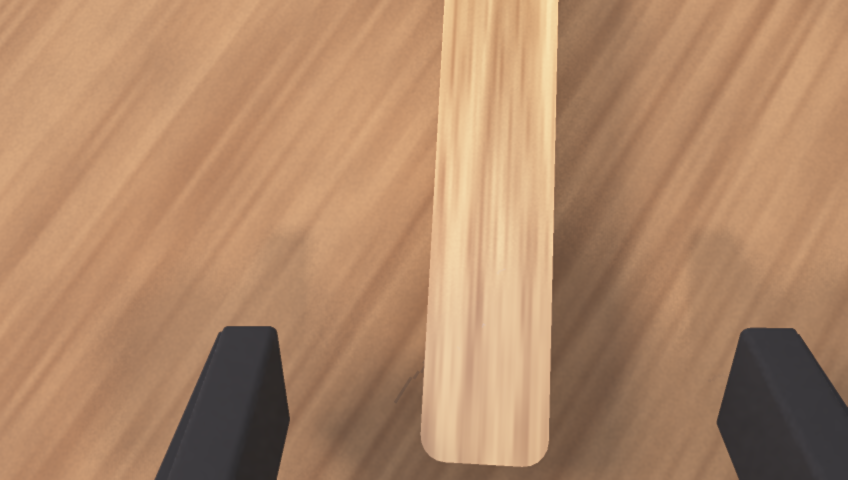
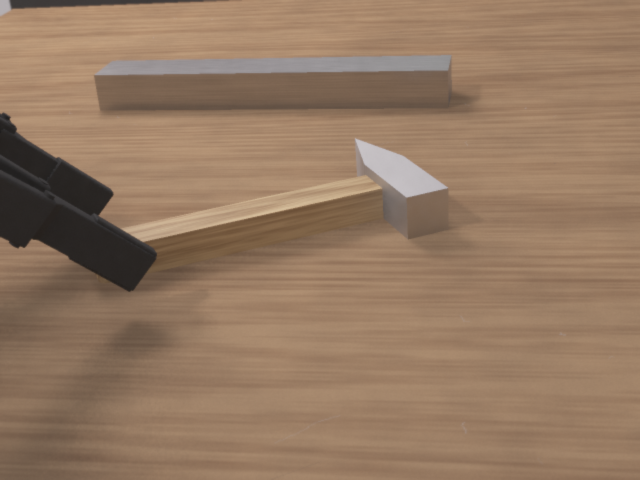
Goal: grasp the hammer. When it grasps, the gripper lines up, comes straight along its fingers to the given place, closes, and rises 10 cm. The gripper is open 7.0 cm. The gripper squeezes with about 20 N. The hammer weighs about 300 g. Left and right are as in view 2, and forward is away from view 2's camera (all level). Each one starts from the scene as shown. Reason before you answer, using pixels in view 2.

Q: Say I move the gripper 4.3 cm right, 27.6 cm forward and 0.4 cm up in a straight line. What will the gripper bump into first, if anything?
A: Path of the gripper's tip: (119, 236) to (249, 60)
Height above the table: 1.9 cm to 2.2 cm
After 3.3 cm, a finger hits the hammer at (156, 238).
Answer: The hammer

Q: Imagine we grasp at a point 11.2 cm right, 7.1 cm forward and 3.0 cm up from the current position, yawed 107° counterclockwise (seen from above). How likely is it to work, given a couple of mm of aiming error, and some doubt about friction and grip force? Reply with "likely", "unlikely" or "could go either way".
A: Open fingertips: (298, 131) and (396, 95)
Their height above the table: 4.8 cm
Way in: clear.
Between the pads: nothing. They close 2.7 cm to the side of it.
Answer: unlikely

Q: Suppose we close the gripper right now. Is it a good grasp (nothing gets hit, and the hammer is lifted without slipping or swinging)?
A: Open fingertips: (102, 210) and (139, 266)
Their height above the table: 1.9 cm
Way in: clear.
The fingers overlap it by 0.7 cm from their tips.
Width at the pads: 1.9 cm
Once gripped, the pads press on it head-on.
Weight: about 300 g
Center of mass: (381, 192)
That's more twist than the pads can resist.
Answer: No.

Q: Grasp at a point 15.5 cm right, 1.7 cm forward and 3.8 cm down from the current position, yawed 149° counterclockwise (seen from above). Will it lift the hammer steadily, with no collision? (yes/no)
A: Open fingertips: (447, 306) and (446, 240)
Their height above the table: -2.0 cm
Way in: a finger hits the table at (510, 204).
Answer: no

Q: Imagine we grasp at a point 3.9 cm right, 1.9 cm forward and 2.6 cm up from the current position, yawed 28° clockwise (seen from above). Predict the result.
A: Open fingertips: (186, 195) and (210, 140)
Their height above the table: 4.4 cm
Way in: clear.
Between the pads: nothing. They close 2.9 cm to the side of it.
Answer: The fingers miss it, and close on air.

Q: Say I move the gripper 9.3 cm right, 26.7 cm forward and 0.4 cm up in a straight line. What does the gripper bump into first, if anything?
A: Path of the gripper's tip: (119, 236) to (317, 59)
Height above the table: 1.9 cm to 2.3 cm
After 3.7 cm, a finger hits the hammer at (172, 235).
Answer: The hammer
